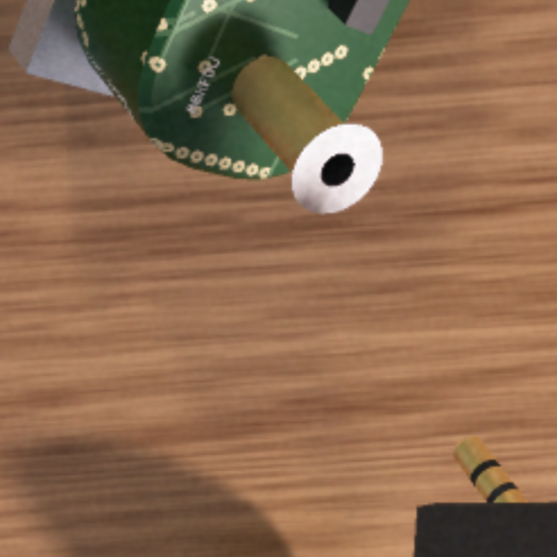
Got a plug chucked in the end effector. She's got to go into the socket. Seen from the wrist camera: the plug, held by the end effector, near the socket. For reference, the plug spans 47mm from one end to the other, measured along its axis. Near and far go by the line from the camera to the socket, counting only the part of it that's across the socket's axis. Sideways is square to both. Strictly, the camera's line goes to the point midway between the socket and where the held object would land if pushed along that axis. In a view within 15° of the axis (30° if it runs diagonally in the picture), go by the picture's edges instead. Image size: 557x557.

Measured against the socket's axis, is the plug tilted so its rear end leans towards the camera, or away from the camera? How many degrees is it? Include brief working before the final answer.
If it were straight, the plug would be seen about 58° from end-on
It's seen about 56° from end-on
Its rear end leans 58 - 56 = 2° towards the camera, so its tip points away from the camera
So: 2 deg towards
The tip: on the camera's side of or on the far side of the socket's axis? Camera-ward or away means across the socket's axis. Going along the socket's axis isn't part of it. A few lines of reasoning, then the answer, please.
Tip at (465, 445), socket at (337, 169)
Gap along the axis ≈ 16.4 mm
Pushed straight in, it lands at (386, 351)
Its miss has a component of 167.6 px away from the camera
Scale that way ≈ 6.39 px/mm
Offset = 167.6 / 6.39 = 26.2 mm
So: Far side
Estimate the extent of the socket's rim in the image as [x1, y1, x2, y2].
[320, 152, 354, 186]
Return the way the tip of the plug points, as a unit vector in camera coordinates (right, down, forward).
[-0.52, -0.68, 0.51]
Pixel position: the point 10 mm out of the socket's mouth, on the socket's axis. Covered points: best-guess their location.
(391, 229)
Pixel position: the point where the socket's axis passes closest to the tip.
(429, 270)
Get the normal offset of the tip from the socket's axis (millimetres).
27.6
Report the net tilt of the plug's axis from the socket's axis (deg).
4
